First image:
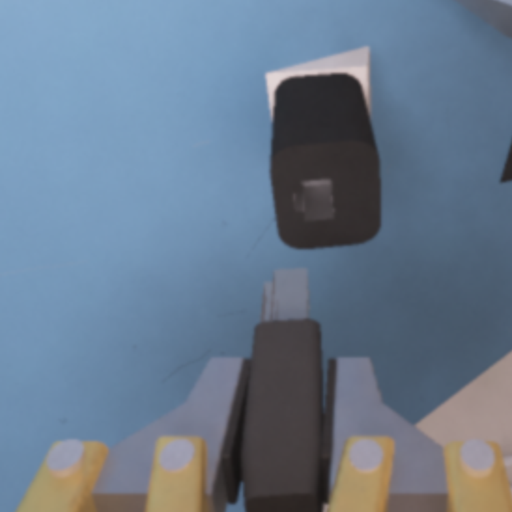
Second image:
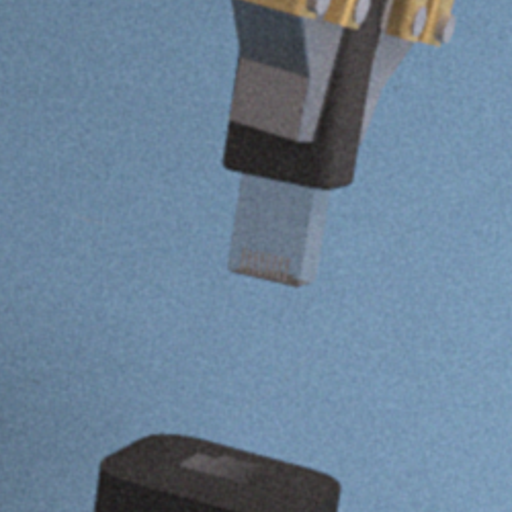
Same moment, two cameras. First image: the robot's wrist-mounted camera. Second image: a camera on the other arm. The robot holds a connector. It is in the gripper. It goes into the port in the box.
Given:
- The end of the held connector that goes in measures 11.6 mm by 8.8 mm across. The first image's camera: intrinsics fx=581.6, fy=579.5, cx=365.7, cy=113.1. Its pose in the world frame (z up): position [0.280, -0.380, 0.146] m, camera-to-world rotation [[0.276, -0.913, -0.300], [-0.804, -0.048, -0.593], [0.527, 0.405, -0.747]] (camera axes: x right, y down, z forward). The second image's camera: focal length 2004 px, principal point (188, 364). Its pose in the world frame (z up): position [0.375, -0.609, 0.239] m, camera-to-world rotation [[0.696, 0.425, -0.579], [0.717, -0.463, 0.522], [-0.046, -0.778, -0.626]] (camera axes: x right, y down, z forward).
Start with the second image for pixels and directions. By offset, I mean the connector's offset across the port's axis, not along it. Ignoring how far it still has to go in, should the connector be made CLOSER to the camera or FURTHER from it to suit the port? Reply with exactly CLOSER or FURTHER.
CLOSER

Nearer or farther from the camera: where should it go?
nearer

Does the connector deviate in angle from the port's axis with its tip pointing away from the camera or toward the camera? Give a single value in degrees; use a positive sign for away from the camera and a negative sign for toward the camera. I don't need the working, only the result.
-2

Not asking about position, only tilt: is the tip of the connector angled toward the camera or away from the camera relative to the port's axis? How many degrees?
Toward, 2 degrees

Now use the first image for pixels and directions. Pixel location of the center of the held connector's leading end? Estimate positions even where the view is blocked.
(292, 288)

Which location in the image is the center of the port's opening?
(317, 200)

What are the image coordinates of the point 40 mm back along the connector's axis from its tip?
(284, 496)

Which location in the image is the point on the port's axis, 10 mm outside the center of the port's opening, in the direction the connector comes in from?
(319, 226)

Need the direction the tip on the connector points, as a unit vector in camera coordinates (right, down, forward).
[-0.08, -0.49, 0.87]

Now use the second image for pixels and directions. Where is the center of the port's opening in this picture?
(225, 469)

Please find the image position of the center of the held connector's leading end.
(270, 277)

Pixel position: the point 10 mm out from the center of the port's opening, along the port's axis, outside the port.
(235, 405)

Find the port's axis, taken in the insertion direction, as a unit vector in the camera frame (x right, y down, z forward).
[-0.14, 0.95, 0.27]

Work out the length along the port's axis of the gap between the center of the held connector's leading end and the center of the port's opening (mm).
28.7 mm

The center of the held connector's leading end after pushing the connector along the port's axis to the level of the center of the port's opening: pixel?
(242, 459)

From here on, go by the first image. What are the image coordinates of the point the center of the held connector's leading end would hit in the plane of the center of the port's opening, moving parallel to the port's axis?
(292, 202)

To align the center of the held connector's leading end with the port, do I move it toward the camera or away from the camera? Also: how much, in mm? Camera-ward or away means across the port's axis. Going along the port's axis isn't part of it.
Toward, 0.2 mm
